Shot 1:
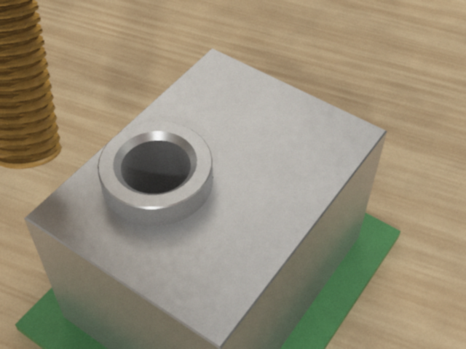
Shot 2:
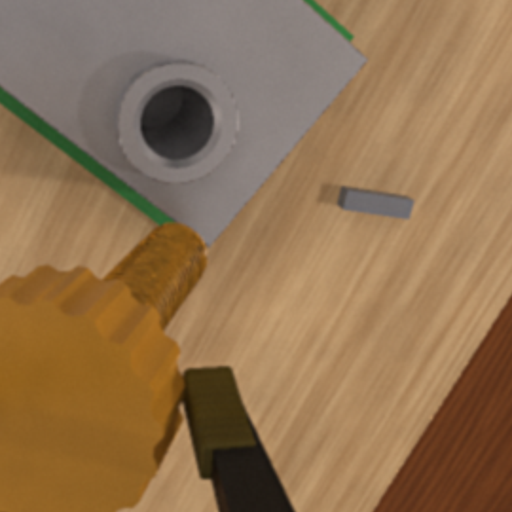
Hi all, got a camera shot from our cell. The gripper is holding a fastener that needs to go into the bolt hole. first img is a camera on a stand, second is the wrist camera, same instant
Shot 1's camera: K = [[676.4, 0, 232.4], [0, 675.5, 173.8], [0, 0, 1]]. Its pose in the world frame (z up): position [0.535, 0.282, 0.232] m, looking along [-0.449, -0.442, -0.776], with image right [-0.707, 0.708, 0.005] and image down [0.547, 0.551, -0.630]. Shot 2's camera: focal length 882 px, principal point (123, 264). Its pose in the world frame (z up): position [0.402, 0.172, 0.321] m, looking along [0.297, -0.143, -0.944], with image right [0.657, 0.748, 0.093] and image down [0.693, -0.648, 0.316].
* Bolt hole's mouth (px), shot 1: (155, 162)
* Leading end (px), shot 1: (27, 154)
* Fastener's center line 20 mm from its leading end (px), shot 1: (15, 90)
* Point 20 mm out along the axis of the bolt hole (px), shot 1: (149, 115)
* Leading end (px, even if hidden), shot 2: (175, 254)
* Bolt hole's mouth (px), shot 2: (178, 124)
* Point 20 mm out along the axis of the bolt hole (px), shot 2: (190, 137)
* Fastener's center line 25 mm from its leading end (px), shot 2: (151, 282)
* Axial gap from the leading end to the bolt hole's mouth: 4.9 mm
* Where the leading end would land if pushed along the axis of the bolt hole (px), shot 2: (173, 249)
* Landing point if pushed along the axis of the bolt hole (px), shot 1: (31, 165)
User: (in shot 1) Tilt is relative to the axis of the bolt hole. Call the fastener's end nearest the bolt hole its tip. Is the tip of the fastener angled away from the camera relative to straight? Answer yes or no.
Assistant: no
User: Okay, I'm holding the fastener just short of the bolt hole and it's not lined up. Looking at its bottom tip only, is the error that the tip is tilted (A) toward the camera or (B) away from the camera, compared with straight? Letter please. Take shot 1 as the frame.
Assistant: A
